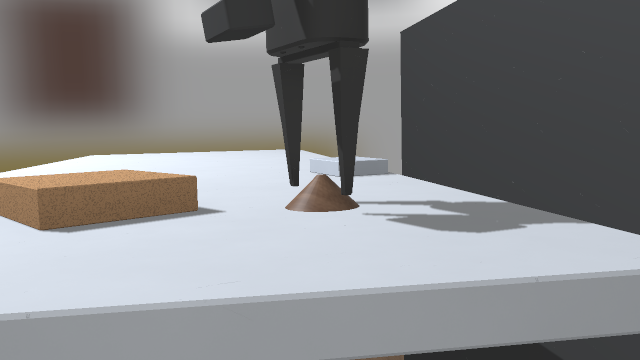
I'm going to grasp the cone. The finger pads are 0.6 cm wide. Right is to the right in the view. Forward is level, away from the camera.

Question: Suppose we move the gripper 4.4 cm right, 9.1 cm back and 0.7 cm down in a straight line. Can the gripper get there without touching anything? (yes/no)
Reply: no
